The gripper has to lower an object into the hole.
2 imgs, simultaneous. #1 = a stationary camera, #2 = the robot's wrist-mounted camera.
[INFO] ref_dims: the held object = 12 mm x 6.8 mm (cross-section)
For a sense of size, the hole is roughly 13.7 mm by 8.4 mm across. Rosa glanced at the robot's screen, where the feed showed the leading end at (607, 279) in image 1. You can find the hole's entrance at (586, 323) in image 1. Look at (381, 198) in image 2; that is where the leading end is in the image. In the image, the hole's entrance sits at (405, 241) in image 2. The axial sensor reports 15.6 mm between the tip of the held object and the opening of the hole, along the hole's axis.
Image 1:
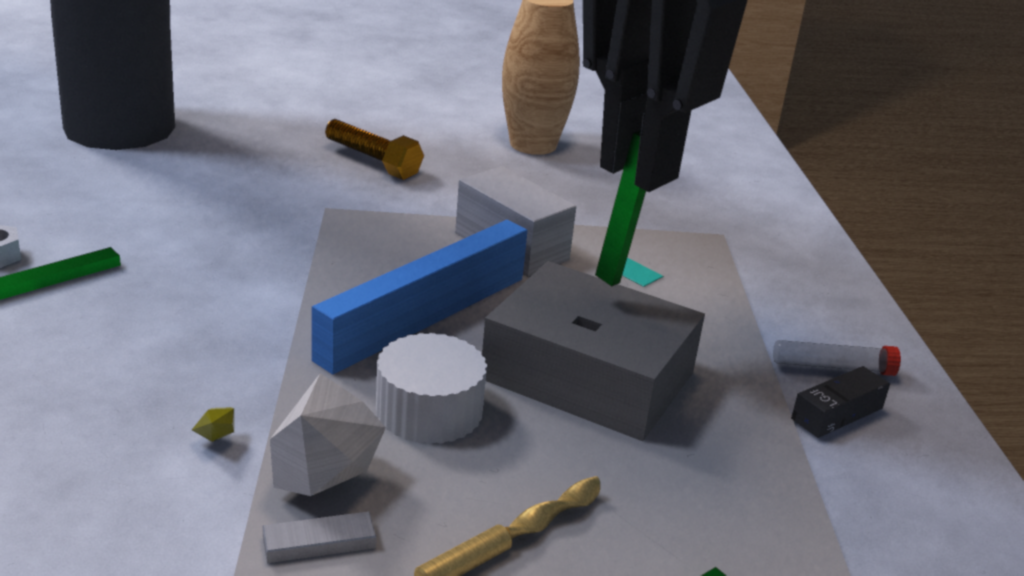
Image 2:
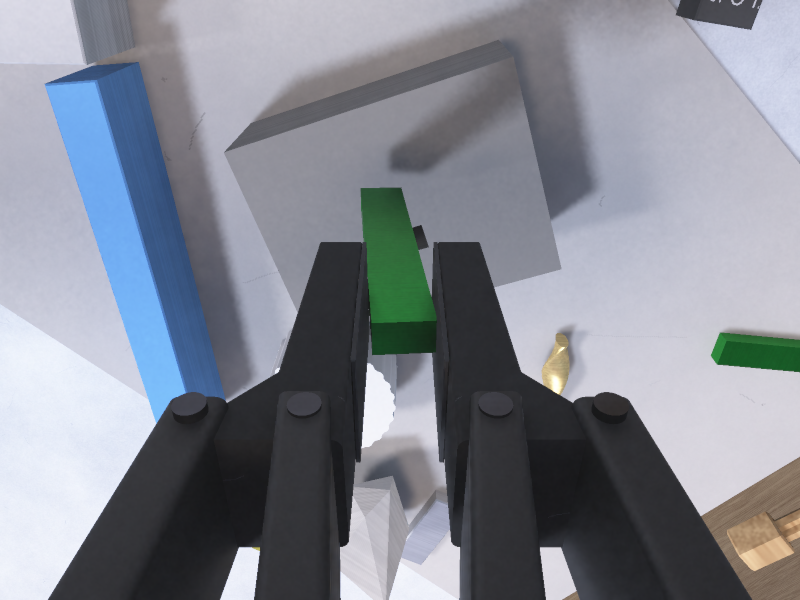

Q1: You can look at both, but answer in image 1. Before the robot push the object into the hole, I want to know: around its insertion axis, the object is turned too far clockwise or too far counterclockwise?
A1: Too far clockwise
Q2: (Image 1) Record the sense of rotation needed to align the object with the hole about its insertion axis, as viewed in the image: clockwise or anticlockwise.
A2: anticlockwise
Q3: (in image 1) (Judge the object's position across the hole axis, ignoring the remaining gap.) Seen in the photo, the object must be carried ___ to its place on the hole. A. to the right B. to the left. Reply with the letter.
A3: B
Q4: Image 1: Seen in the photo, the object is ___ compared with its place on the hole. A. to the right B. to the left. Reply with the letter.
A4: A
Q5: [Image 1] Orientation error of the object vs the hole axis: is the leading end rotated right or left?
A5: left
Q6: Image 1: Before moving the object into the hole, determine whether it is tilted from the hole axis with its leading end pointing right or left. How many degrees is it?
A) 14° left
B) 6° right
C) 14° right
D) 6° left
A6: D
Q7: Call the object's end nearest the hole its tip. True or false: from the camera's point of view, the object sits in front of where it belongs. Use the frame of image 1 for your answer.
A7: False
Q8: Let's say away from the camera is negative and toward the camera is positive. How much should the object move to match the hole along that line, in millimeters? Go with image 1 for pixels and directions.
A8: +21 mm
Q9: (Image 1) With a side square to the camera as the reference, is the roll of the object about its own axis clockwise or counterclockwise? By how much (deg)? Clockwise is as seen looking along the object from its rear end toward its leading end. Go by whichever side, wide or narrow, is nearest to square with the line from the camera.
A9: clockwise, 34°
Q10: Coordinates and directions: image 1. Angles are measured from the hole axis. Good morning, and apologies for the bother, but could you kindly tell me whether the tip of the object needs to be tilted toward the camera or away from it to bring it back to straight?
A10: Toward
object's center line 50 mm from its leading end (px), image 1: (630, 195)
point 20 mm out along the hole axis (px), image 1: (591, 290)
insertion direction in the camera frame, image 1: [-0.09, 0.85, 0.51]
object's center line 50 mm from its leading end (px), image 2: (392, 266)
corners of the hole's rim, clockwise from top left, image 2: (382, 236), (421, 224), (428, 247), (390, 258)
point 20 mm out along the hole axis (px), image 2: (404, 268)
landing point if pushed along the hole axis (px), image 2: (383, 181)
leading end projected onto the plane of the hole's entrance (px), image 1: (603, 304)
